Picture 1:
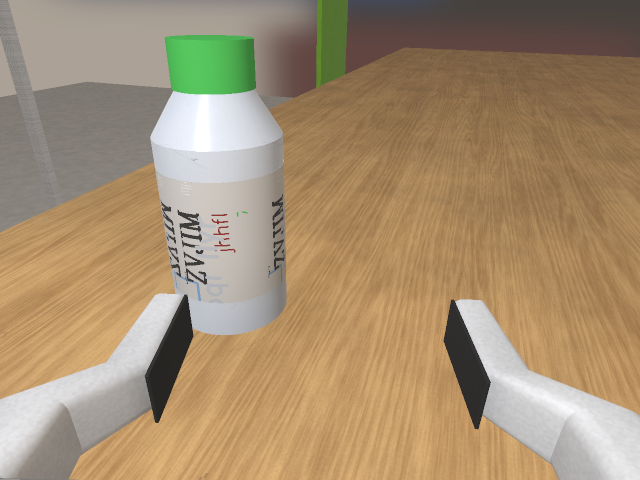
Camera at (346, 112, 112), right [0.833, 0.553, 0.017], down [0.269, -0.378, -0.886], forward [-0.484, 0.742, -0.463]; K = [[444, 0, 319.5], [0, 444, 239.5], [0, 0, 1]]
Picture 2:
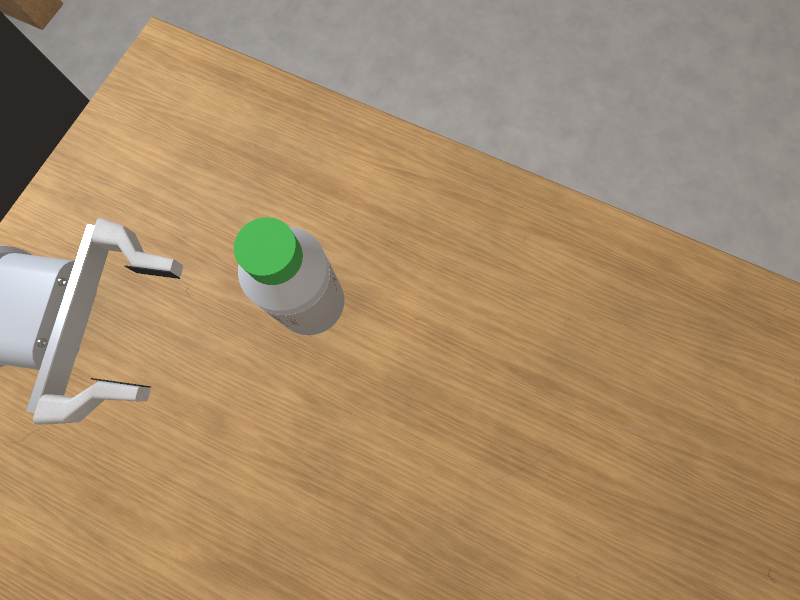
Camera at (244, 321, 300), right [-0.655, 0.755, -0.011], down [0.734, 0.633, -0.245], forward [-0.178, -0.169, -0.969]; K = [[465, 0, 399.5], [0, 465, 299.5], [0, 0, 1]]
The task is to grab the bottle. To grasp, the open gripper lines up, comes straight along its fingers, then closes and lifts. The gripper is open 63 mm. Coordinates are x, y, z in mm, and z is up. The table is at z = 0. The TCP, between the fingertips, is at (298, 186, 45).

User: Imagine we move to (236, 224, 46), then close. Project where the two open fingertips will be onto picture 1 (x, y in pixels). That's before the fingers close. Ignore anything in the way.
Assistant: (154, 203) and (322, 206)

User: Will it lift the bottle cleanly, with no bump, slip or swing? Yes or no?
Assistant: Yes

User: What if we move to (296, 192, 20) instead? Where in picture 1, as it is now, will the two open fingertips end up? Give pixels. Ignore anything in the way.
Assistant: (213, 372) and (436, 377)

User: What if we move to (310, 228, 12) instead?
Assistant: (322, 345) and (510, 349)

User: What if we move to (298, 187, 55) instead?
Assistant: (188, 278) and (454, 283)
